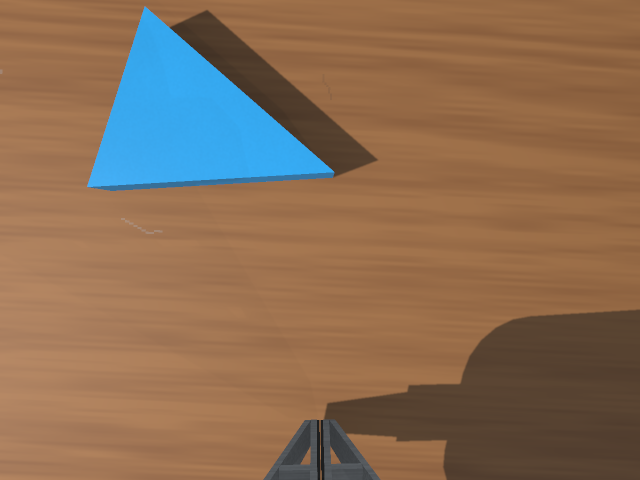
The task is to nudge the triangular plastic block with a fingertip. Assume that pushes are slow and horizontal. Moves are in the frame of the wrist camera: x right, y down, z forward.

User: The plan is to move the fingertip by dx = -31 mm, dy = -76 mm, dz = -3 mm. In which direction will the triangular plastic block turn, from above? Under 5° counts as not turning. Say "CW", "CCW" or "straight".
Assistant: straight

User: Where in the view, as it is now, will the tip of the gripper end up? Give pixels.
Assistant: [200, 145]

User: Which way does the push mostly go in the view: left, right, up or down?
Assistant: up

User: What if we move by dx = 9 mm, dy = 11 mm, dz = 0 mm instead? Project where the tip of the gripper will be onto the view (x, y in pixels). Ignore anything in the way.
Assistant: [352, 473]

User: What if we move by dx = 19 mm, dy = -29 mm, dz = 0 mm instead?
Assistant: [392, 325]

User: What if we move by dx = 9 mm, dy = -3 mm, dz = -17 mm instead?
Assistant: [360, 453]
